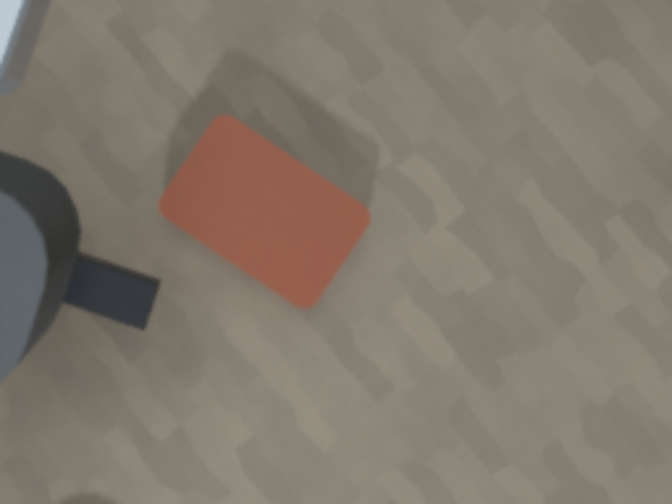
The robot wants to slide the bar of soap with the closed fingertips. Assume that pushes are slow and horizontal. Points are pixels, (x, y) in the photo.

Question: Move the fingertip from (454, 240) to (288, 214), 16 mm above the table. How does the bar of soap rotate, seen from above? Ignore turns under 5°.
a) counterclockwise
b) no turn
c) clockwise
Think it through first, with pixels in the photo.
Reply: In the photo, it goes mostly left.
The center of mass is at (264, 212).
The push's line passes through the center of mass.
Pushing left, through the center of mass, slides it with almost no turn.
Answer: b
